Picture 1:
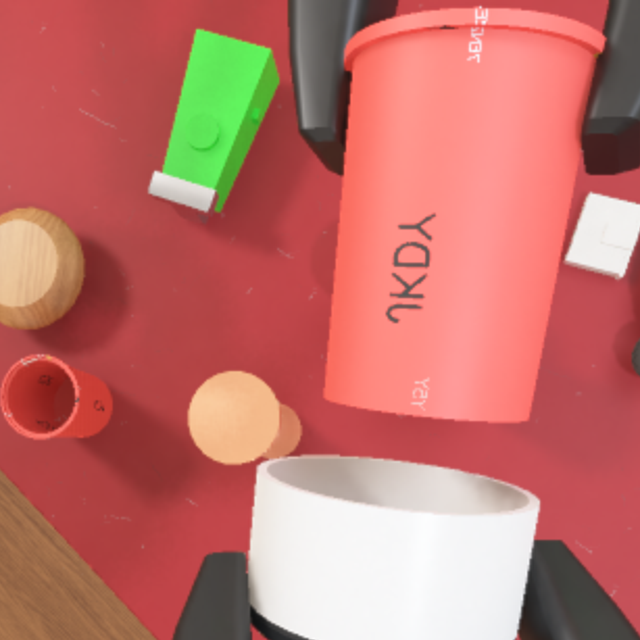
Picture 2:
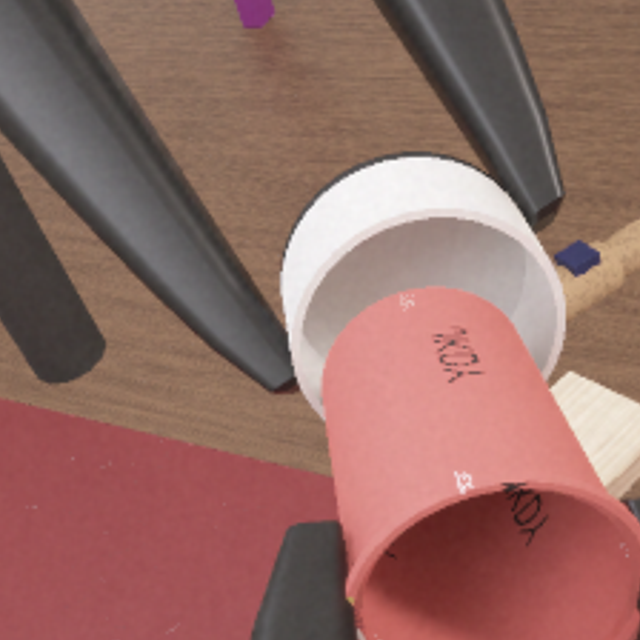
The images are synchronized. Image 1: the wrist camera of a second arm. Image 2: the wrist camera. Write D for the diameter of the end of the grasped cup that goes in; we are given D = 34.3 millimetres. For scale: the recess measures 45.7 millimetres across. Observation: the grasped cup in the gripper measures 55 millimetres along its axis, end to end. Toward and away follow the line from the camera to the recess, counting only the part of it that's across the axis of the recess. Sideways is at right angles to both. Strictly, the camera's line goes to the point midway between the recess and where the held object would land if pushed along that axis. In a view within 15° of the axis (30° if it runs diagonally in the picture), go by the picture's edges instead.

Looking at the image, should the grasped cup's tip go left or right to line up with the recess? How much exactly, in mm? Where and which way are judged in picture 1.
left, 3.2 mm
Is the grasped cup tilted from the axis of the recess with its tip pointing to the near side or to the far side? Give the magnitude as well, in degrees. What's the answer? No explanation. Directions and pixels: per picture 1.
0°
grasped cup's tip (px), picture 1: (423, 406)
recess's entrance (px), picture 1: (394, 481)
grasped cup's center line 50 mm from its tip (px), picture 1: (467, 92)
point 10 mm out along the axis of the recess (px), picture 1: (401, 425)
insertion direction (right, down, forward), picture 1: [-0.08, 0.97, 0.22]
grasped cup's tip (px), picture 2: (424, 380)
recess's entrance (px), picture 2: (429, 339)
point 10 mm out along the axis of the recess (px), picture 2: (439, 368)
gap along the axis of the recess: 13.7 mm
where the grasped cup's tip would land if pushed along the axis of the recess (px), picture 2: (410, 340)
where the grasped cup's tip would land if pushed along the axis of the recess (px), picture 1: (412, 484)
